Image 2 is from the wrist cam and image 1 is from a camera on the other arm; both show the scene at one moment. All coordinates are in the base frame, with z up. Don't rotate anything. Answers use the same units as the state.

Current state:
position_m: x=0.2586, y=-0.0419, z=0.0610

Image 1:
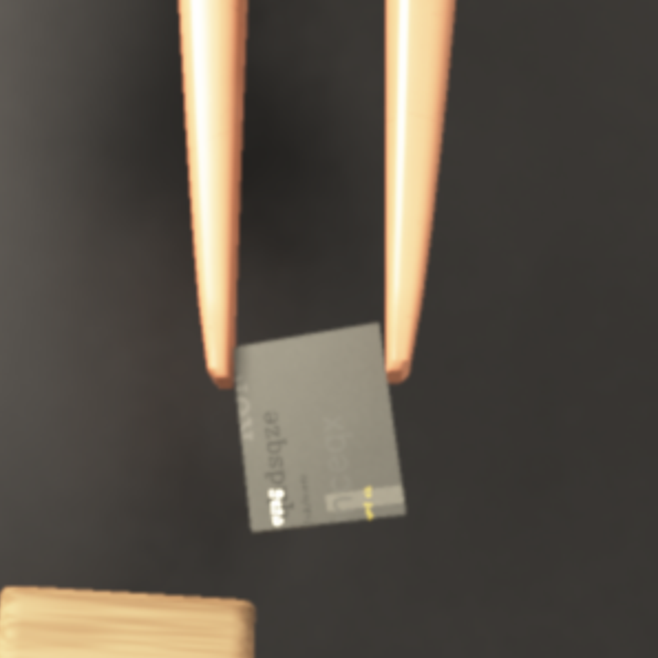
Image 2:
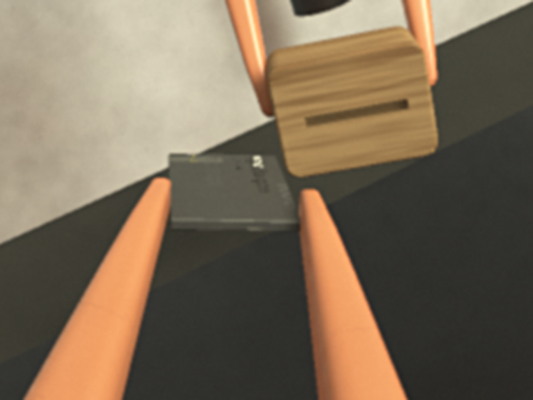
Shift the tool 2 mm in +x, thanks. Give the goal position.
x=0.2606, y=-0.0419, z=0.0610
